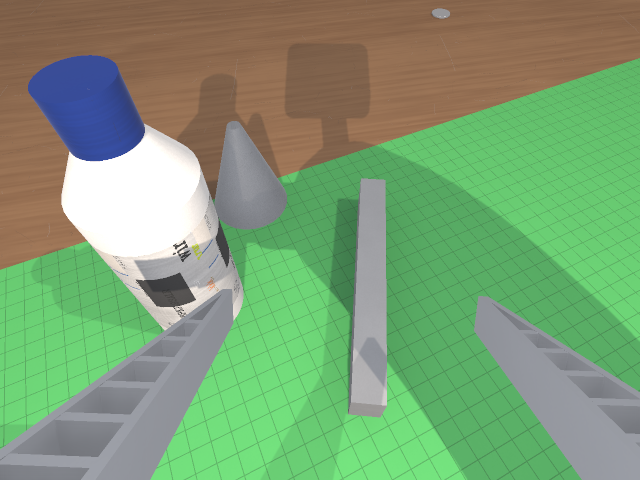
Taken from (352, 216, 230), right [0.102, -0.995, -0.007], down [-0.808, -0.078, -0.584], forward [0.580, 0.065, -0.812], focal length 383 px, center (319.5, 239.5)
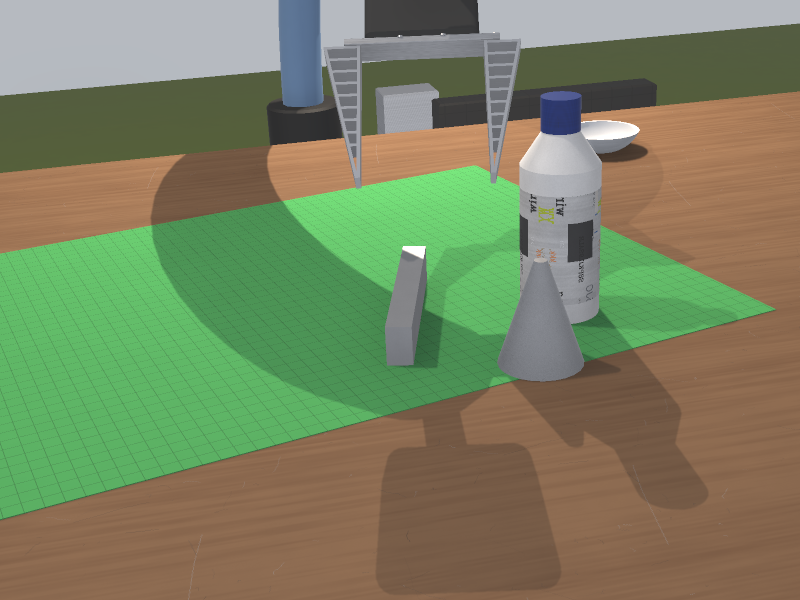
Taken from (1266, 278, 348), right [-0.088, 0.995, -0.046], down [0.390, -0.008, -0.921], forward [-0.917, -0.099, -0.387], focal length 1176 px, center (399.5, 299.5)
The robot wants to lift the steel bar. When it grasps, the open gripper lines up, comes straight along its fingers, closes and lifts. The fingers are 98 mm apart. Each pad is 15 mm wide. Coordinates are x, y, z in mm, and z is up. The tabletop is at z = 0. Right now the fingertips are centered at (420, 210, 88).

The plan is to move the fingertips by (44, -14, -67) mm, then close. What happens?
It's held firmly, and lifts cleanly.
